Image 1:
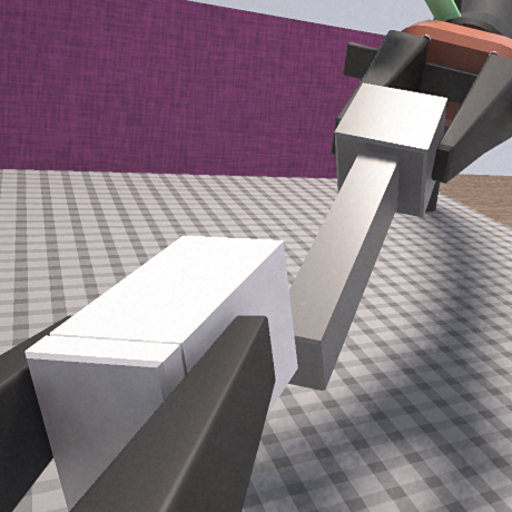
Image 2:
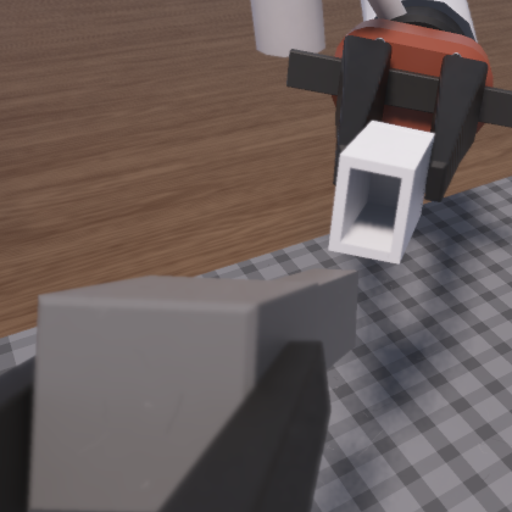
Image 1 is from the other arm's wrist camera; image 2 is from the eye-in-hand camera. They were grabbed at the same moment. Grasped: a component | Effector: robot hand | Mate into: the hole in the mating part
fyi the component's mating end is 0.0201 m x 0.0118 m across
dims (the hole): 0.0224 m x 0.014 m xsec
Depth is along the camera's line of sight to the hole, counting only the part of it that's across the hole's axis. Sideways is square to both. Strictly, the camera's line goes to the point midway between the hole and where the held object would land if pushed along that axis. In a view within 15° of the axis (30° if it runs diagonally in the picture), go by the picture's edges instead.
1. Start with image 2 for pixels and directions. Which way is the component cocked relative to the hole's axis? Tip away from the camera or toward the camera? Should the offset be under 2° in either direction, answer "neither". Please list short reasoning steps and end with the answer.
Tip at (335, 307)
50 mm back along its center line: (268, 342)
If it were straight, that would be at (267, 428)
The difference has a component of 66.2 px toward the camera
At about 4.22 px/mm, that's 66.2 / 4.22 = 15.7 mm
Its rear end leans asin(15.7 / 50) = 18° that way, so its tip points away from the camera
So: away

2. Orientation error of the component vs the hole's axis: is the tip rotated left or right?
right

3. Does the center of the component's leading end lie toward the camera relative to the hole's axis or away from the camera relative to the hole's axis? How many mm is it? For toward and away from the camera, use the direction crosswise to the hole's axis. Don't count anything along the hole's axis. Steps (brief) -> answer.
Image 2: tip at (335, 307), hole at (370, 210)
Image 1: tip at (297, 364), hole at (242, 303)
Let g be the gap along the axis, d the offset away from image 2's camera, and s the offset to the right in image 2
s ≈ 4.9 mm
In image 2 it looks 26.5 mm out along the axis: 0.42 g + 0.91 d - 0.03 s = 26.5
In image 1 it looks -2.4 mm out along the axis: 0.64 g - 0.34 d - 0.68 s = -2.4
Solving: g = 13.7 mm, d = 23.0 mm
So: away, 23.0 mm

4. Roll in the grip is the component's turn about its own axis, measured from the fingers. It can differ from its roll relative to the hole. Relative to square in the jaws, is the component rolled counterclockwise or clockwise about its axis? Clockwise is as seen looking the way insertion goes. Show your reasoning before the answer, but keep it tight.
Across its tip, its midline runs from (333, 342) to (336, 272)
Square in the fingers, that would run from (335, 342) to (335, 272)
So it's rolled about 3° clockwise
So: clockwise

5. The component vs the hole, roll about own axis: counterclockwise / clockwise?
counterclockwise

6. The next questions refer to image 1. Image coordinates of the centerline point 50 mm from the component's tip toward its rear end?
(363, 216)

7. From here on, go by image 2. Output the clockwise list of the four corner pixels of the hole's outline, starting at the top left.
(349, 167), (402, 178), (390, 252), (340, 242)

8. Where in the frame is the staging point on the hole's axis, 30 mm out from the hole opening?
(341, 256)

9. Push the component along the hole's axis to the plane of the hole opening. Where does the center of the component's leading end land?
(348, 283)

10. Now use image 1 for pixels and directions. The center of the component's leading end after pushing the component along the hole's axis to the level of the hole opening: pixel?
(271, 403)

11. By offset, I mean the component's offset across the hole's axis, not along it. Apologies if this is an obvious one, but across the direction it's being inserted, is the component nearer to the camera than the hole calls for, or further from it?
further

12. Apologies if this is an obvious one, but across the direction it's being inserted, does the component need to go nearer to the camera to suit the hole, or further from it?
nearer
